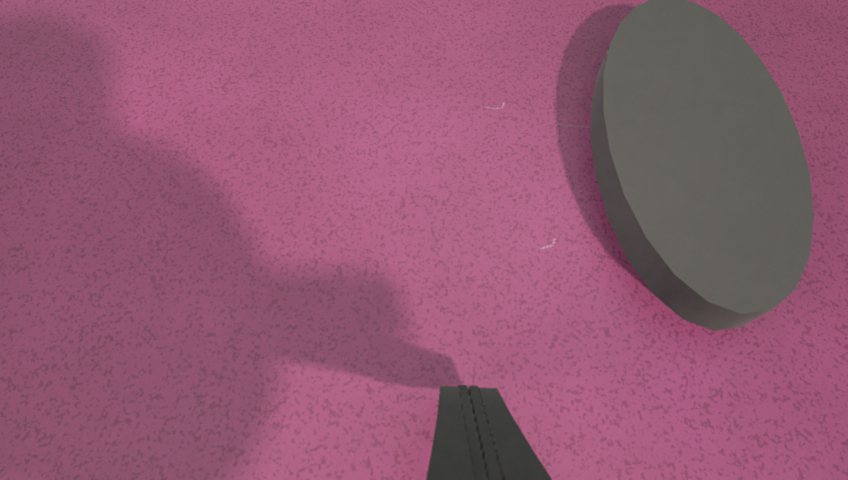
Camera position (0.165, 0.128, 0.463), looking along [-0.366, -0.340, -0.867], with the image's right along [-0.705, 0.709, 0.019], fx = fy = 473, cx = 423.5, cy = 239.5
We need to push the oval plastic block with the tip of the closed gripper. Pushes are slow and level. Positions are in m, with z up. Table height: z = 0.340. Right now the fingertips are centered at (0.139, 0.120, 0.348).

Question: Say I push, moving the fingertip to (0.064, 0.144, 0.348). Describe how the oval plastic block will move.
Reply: It slides, and turns counterclockwise by about 10° (seen from above).
